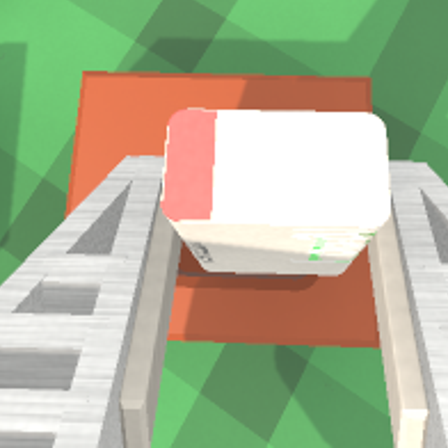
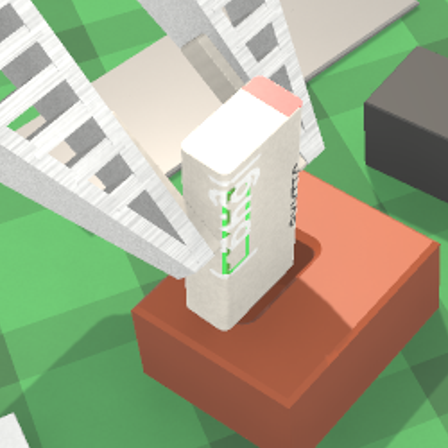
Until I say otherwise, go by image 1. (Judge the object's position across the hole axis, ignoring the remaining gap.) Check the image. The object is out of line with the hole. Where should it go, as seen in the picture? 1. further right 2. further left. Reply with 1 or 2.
2

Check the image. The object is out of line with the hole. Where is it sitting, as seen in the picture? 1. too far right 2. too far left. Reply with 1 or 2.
1

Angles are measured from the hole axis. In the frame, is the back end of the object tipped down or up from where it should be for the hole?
up

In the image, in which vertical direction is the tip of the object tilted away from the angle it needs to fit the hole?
Down

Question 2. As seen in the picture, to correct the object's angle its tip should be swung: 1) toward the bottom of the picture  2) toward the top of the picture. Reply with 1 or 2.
2
